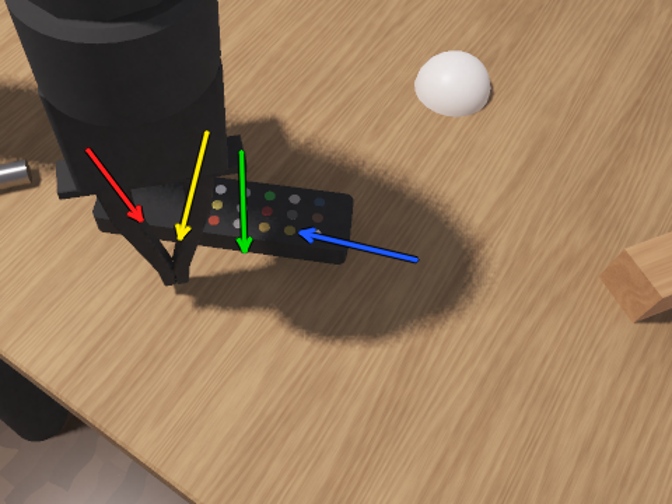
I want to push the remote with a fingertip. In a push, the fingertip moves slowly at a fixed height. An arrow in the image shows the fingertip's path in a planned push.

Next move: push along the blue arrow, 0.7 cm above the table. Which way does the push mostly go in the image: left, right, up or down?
left

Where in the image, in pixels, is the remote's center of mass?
(224, 213)

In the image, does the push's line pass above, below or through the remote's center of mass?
Through it

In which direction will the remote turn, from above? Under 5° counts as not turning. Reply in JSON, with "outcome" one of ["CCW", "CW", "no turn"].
{"outcome": "no turn"}
